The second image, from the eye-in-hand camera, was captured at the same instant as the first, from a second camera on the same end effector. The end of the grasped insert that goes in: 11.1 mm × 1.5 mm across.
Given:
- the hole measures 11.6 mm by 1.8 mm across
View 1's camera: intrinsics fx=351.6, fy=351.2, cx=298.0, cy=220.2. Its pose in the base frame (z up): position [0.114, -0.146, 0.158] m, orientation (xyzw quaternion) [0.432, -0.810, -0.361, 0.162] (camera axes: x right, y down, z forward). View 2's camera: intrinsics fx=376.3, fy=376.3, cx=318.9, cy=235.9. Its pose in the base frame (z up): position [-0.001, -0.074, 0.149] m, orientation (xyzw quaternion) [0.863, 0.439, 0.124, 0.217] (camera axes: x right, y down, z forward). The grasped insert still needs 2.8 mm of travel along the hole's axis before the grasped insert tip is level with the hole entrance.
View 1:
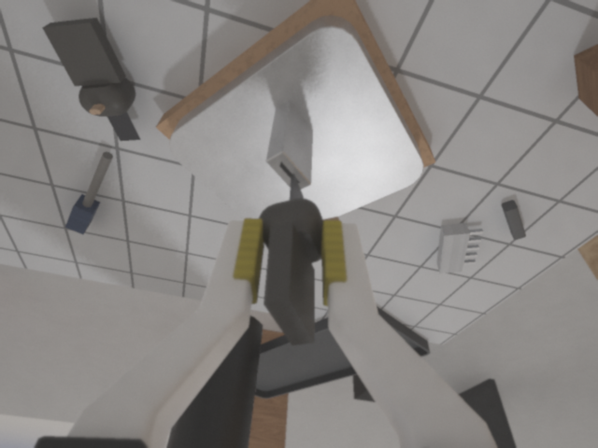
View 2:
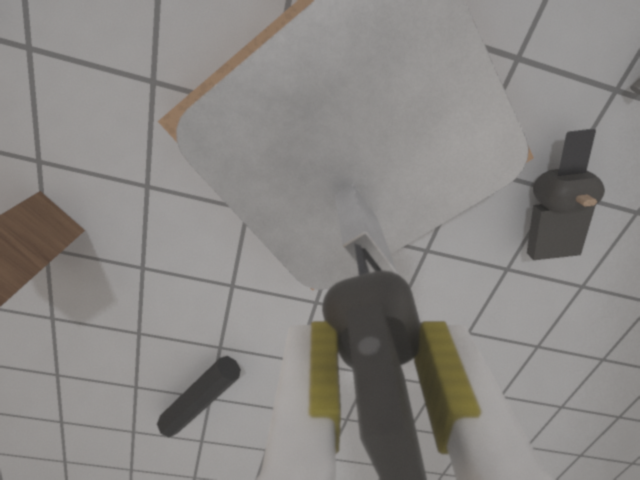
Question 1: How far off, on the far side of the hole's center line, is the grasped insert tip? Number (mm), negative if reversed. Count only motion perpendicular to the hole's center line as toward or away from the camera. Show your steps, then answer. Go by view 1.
View 1: tip at (296, 184), hole at (289, 173)
View 2: tip at (362, 258), hole at (371, 261)
Let g be the gap along the axis, d the offset away from view 1's camera, and s the offset to the right in view 1
s ≈ 3.1 mm
In view 1 it looks 3.6 mm out along the axis: 0.63 g + 0.78 d - 0.02 s = 3.6
In view 2 it looks -1.3 mm out along the axis: 0.56 g - 0.78 d - 0.29 s = -1.3
Solving: g = 2.7 mm, d = 2.5 mm
Answer: 2.5
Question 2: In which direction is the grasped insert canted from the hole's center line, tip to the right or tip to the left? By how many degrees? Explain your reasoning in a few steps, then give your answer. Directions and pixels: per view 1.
Tip at (296, 184)
50 mm back along its center line: (291, 308)
If it were straight, that would be at (286, 313)
The difference has a component of 4.1 px to the right
At about 3.96 px/mm, that's 4.1 / 3.96 = 1.0 mm
Its rear end leans asin(1.0 / 50) = 1° that way, so its tip points to the left
Answer: Left, 1 degree
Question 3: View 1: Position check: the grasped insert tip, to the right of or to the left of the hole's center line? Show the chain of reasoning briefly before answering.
Tip at (296, 184), hole at (289, 173)
Gap along the axis ≈ 2.8 mm
Pushed straight in, it lands at (297, 179)
Its miss has a component of 8.8 px to the right
Scale that way ≈ 2.81 px/mm
Offset = 8.8 / 2.81 = 3.1 mm
Answer: Right
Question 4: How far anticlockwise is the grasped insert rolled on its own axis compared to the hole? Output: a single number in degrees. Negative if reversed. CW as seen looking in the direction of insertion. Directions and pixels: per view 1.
-17
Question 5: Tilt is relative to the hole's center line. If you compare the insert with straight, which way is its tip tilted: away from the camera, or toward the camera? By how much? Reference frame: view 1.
Away from the camera, 3 degrees
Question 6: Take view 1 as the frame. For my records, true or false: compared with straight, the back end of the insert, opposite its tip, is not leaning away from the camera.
True
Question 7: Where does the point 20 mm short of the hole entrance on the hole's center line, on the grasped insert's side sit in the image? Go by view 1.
(284, 213)
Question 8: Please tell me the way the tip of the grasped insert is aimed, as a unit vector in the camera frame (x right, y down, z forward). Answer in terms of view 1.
[0.02, -0.69, 0.72]
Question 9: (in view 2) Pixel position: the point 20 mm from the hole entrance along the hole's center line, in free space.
(383, 307)
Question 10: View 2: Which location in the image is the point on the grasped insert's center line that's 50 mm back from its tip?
(393, 442)
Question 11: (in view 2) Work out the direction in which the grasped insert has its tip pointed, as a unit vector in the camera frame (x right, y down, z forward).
[0.00, -0.52, 0.85]
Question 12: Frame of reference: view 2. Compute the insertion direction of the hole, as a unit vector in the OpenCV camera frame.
[-0.02, -0.48, 0.88]
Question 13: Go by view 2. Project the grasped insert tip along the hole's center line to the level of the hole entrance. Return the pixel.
(361, 252)
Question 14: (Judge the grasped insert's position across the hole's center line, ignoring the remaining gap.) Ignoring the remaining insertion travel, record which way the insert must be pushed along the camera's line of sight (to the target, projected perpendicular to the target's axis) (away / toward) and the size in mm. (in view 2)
Away, 3.4 mm
